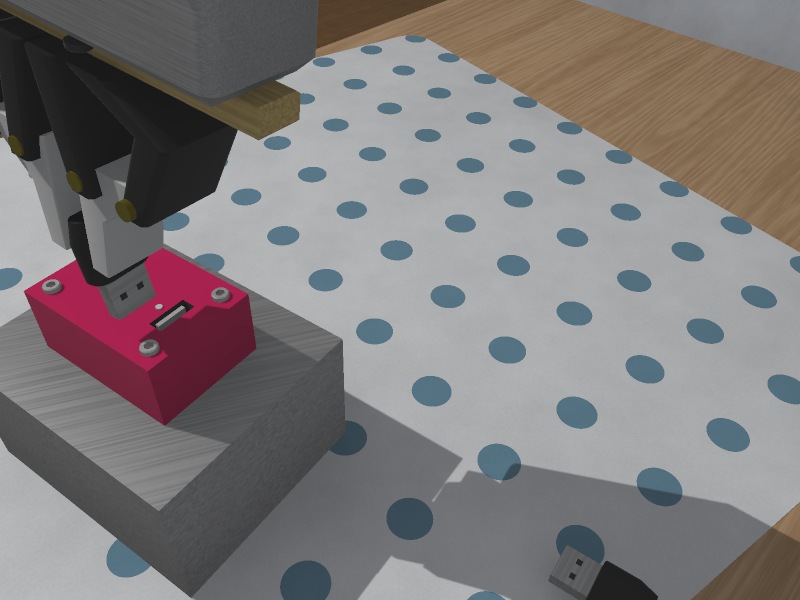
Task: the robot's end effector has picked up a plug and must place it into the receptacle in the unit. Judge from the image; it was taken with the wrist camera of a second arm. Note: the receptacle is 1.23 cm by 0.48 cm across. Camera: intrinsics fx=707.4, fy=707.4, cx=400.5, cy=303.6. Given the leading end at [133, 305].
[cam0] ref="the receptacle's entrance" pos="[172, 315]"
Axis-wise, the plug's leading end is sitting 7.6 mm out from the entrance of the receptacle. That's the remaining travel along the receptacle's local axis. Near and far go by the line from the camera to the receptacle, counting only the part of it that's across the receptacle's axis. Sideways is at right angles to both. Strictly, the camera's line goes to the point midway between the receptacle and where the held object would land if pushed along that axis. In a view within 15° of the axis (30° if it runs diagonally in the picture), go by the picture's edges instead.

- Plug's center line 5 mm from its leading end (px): [127, 290]
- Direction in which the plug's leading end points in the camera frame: [0.09, 0.79, 0.60]
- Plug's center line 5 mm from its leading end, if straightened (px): [129, 291]
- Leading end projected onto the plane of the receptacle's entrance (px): [139, 326]
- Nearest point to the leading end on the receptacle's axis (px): [166, 294]

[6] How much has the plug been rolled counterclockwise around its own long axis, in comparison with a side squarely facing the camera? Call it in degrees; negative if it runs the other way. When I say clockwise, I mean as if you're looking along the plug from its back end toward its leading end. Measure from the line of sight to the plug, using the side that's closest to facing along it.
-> 27

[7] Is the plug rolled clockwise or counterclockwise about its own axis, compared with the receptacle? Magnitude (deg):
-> 0 degrees

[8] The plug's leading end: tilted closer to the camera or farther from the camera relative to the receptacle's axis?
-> Closer

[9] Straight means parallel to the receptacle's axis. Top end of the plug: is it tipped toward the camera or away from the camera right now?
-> away

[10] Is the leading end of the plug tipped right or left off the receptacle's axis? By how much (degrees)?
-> Right, 4 degrees

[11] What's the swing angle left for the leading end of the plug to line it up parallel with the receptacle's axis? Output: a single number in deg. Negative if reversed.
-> 4

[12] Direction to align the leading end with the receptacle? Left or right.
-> Right

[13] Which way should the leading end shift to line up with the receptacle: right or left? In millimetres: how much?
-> Right, 8.9 mm
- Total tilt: 9 degrees
